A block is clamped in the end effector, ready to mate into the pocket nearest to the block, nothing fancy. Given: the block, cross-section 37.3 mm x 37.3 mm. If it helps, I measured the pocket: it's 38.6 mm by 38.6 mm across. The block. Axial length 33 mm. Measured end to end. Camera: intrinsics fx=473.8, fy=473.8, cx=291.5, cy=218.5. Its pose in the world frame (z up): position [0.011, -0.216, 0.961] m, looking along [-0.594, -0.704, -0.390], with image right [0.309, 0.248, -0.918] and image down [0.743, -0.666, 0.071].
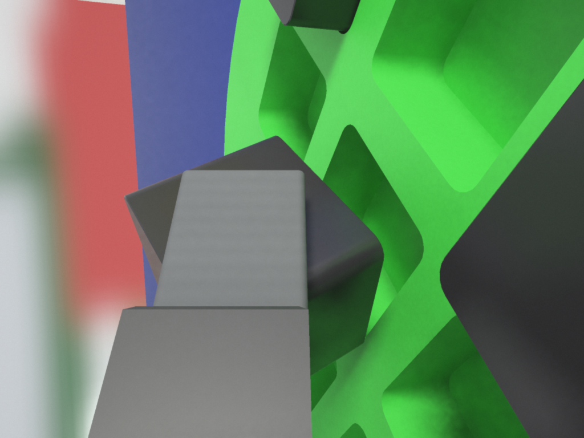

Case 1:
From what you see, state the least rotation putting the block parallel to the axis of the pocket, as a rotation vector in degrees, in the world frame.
[-13, -14, 0]
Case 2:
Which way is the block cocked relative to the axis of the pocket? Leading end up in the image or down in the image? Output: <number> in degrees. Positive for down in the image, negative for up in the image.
-20
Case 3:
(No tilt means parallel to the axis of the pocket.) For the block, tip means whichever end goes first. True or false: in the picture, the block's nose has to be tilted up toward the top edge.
False
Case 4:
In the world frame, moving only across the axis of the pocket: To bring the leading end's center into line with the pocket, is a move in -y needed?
Yes
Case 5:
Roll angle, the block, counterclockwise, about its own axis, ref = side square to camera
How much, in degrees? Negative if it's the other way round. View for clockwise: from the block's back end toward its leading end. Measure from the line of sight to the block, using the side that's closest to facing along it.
32
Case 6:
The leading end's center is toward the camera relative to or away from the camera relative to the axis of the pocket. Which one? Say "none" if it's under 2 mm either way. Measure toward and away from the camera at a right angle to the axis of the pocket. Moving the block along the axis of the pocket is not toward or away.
Toward
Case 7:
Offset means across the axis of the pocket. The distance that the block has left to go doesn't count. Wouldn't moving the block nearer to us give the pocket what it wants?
No
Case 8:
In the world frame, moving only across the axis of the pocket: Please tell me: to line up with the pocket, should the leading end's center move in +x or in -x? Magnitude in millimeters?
2.6 mm -x
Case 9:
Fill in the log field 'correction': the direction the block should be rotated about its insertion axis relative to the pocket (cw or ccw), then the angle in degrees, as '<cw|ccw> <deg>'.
cw 4
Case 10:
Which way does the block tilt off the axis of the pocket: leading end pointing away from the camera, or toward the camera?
Toward
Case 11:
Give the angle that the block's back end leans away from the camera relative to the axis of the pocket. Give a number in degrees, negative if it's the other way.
2
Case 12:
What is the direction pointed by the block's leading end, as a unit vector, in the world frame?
[-0.25, 0.23, -0.94]
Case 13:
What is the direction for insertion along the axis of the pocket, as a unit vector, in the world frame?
[0.00, 0.00, -1.00]
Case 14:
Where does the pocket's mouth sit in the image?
(352, 235)
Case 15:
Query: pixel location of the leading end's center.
(319, 242)
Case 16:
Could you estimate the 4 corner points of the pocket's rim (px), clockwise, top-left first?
(348, 116), (430, 248), (356, 350), (303, 227)
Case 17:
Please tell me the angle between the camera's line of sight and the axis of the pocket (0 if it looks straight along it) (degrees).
60
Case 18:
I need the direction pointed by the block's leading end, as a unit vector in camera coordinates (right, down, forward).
[0.84, -0.40, 0.35]
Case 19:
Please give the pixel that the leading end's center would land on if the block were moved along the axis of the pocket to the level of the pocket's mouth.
(360, 238)
